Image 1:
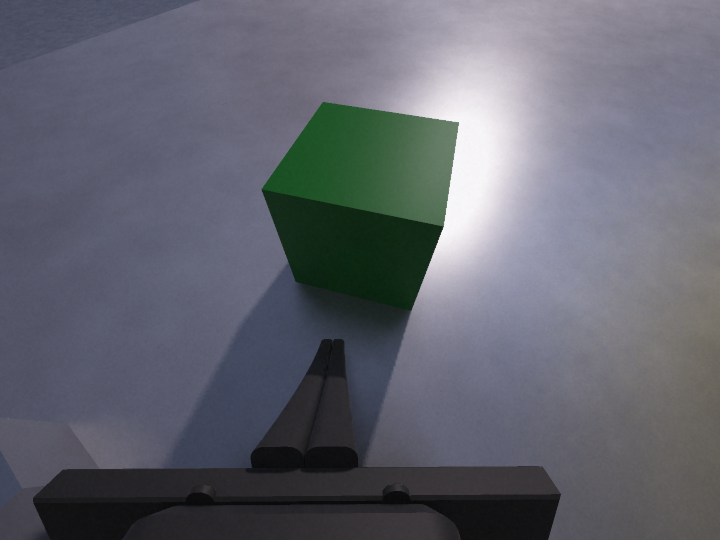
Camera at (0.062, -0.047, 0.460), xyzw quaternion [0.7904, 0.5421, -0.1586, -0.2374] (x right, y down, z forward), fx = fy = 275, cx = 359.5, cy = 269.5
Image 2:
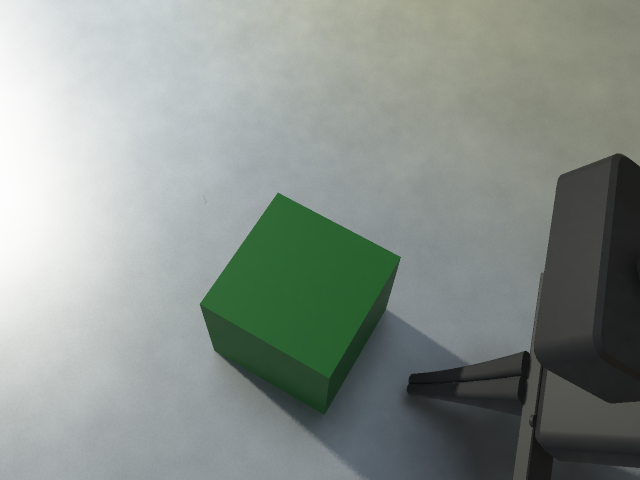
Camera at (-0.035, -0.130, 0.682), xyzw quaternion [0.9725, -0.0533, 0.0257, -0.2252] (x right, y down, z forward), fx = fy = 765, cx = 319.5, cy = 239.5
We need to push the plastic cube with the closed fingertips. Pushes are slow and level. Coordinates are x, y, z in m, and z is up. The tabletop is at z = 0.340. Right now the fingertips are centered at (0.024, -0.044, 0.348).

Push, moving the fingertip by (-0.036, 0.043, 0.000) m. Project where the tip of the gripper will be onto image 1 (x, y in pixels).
(391, 248)

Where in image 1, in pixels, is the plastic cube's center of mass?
(368, 210)

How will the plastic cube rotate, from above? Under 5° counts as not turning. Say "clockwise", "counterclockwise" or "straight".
counterclockwise
